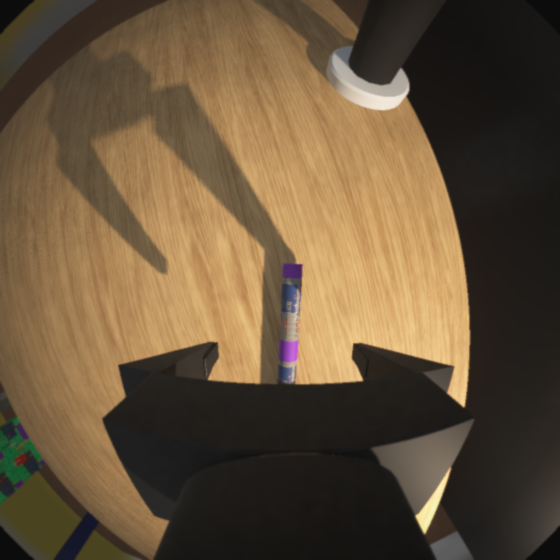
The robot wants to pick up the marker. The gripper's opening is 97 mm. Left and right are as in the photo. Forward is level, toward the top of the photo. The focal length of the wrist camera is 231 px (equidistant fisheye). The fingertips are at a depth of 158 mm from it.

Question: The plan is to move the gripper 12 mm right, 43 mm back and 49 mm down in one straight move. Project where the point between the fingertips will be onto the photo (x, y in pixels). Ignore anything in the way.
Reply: (297, 373)

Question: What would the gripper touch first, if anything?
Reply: The table
